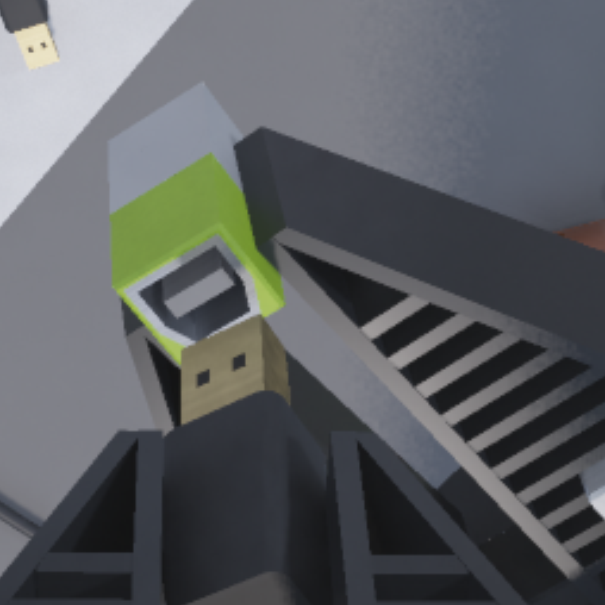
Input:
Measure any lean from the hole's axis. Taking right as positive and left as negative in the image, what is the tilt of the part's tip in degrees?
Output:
3°
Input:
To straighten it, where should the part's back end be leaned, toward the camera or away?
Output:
It should be leaned toward the camera.
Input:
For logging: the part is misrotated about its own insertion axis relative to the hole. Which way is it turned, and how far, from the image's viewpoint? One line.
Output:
clockwise 3 degrees
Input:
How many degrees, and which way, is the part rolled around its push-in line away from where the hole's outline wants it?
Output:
3° clockwise.
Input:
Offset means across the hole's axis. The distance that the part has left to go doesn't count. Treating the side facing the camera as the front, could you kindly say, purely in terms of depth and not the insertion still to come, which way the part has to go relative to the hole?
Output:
Toward the front
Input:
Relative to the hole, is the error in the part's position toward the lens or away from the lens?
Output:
Away from the lens
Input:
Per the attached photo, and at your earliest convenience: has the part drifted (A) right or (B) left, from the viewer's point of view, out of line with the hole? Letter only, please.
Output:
A
